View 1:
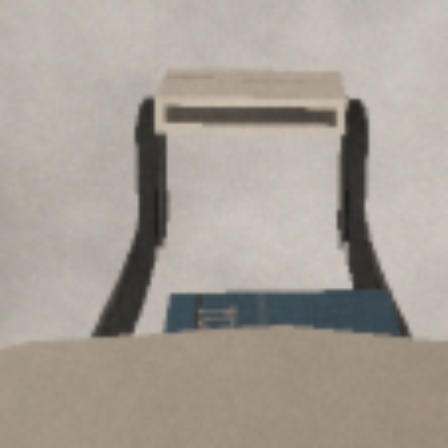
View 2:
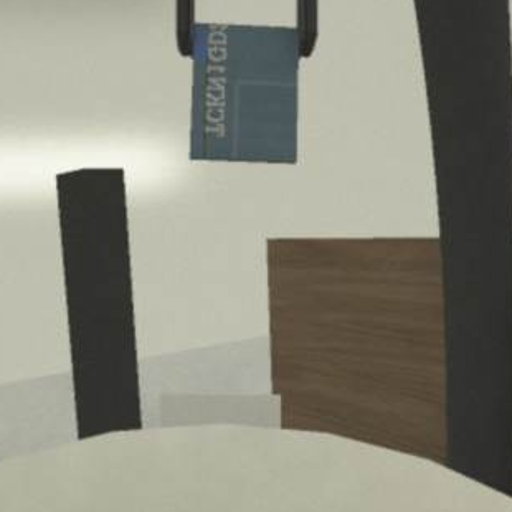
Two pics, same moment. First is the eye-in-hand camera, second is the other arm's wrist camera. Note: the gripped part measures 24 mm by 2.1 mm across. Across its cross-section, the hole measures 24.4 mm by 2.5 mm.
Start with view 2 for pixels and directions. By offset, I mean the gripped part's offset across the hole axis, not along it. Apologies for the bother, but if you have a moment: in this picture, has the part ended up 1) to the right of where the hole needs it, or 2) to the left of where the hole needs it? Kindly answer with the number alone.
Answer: 1
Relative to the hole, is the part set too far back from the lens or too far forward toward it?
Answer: Too far forward toward the lens, 9.7 mm.
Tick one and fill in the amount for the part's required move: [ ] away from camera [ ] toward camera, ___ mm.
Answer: Away from camera, 9.7 mm
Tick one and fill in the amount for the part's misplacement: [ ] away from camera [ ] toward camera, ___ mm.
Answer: Toward camera, 9.7 mm
